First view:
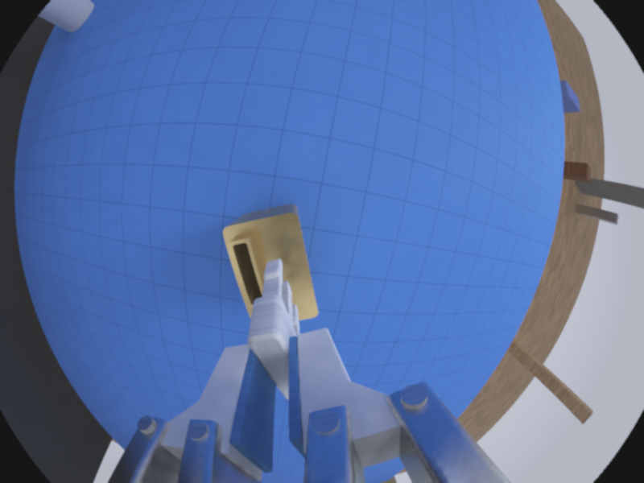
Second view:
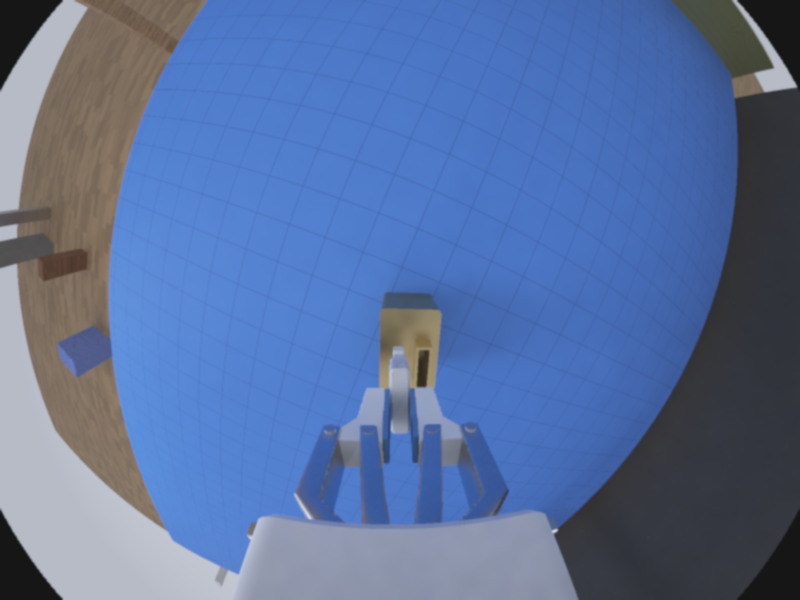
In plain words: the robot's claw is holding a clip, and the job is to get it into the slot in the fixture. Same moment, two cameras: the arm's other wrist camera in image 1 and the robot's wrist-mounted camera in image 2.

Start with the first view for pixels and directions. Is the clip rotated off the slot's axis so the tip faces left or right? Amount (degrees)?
4° left
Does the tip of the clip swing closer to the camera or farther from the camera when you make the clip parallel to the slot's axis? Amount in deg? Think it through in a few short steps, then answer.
Tip at (282, 287)
30 mm back along its center line: (283, 333)
If it were straight, that would be at (280, 325)
The difference has a component of 7.9 px farther from the camera
At about 2.25 px/mm, that's 7.9 / 2.25 = 3.5 mm
Its tail end leans asin(3.5 / 30) = 7° that way, so its tip points closer to the camera
So: 7° farther
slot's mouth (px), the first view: (248, 275)
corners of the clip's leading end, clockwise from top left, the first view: (266, 261), (280, 258), (297, 308), (285, 311)
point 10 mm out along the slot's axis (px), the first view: (244, 284)
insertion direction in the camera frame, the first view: [-0.12, -0.26, 0.96]
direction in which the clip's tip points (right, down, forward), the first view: [-0.14, -0.38, 0.91]
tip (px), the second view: (398, 368)
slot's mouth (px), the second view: (422, 371)
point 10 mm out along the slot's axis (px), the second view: (423, 379)
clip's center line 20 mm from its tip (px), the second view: (399, 380)
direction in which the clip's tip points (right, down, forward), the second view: [-0.02, -0.12, 0.99]
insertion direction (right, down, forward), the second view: [-0.01, -0.25, 0.97]
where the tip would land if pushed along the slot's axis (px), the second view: (398, 363)
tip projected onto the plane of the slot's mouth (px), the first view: (283, 280)
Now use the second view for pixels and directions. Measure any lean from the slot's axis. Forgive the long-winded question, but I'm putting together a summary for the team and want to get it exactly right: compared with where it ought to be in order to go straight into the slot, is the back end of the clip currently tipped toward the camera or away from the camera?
Toward
